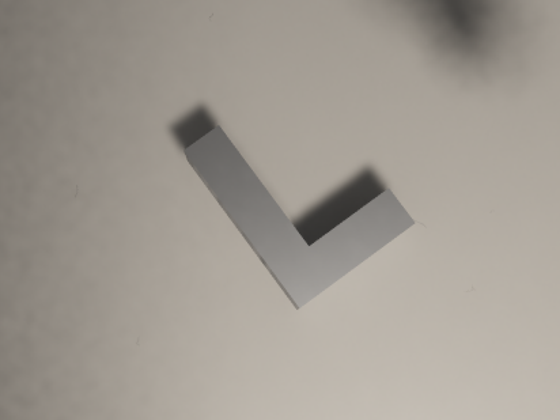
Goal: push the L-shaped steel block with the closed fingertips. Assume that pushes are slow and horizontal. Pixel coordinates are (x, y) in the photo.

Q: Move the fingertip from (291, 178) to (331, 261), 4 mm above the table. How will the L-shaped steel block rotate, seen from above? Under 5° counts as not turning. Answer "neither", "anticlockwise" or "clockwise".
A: clockwise
